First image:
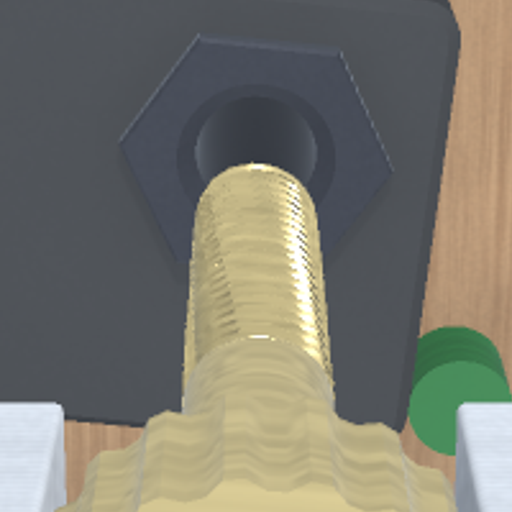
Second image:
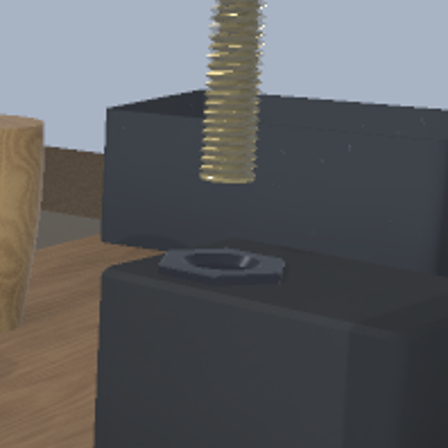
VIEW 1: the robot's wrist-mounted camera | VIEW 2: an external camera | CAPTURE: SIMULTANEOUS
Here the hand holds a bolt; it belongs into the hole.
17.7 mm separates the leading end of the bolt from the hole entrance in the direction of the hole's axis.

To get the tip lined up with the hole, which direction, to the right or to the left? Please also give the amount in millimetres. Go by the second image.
0.1 mm right
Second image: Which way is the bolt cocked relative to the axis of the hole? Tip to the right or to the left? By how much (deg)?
0°
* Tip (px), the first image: (255, 218)
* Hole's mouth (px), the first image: (256, 160)
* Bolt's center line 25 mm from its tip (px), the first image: (257, 329)
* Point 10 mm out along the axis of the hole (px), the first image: (255, 193)
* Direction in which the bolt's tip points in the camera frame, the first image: [-0.01, -0.28, 0.96]
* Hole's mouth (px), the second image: (222, 261)
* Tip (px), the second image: (227, 179)
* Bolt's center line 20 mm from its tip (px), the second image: (233, 82)
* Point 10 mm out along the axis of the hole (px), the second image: (225, 215)
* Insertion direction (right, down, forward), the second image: [-0.03, 0.96, 0.28]
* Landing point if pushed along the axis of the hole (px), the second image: (221, 261)
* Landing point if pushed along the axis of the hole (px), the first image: (256, 157)
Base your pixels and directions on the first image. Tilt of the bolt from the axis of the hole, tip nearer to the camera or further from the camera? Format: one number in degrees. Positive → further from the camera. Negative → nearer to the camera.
0
